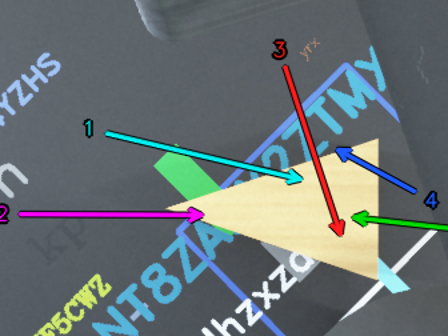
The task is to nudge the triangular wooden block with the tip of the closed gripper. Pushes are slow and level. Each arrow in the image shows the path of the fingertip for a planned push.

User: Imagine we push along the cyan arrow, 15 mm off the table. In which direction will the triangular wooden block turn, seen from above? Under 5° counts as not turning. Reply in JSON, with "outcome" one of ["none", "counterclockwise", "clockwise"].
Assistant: {"outcome": "none"}
